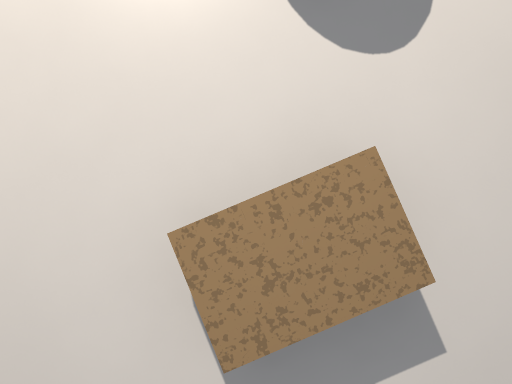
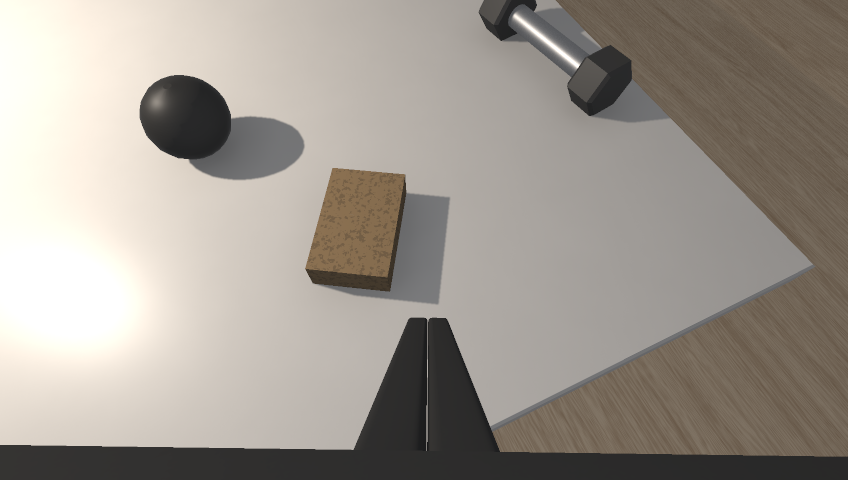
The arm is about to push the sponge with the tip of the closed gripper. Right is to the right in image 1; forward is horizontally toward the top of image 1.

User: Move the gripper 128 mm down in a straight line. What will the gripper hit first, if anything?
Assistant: Nothing
